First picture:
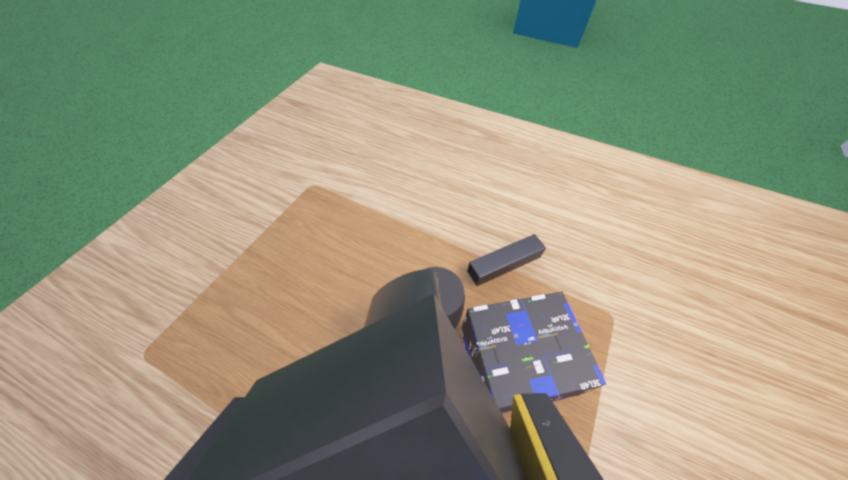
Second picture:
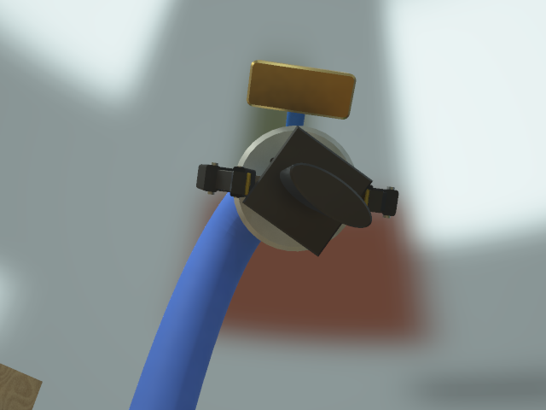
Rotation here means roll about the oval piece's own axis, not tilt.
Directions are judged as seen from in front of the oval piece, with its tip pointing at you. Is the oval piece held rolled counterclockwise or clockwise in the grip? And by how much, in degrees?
28 deg clockwise
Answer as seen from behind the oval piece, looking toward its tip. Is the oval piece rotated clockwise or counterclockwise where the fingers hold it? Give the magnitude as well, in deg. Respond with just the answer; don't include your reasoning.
28 deg counterclockwise
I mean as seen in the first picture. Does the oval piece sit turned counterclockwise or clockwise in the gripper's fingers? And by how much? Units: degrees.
28 deg counterclockwise
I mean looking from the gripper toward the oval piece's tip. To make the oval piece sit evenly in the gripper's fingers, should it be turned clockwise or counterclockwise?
clockwise
